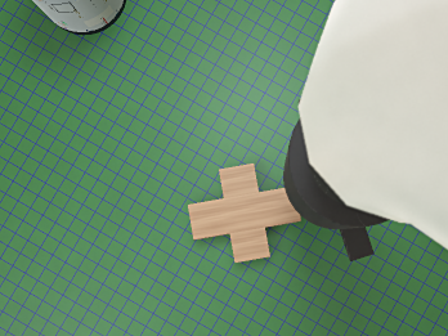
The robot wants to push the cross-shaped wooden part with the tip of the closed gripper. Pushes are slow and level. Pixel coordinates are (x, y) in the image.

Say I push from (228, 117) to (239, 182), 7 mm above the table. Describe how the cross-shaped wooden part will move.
It slides along with almost no turn.
